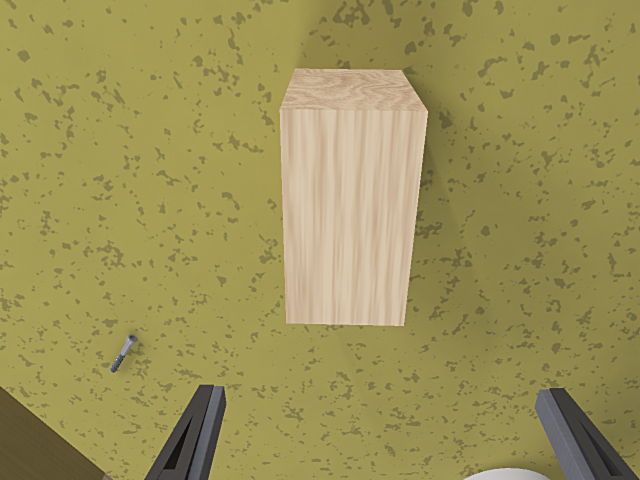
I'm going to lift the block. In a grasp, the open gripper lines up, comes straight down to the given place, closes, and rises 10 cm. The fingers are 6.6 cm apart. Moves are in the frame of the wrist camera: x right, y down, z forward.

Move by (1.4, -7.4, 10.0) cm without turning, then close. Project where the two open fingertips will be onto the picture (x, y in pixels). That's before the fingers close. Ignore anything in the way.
(305, 141) and (465, 140)

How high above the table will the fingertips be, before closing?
3.8 cm

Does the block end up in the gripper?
No.
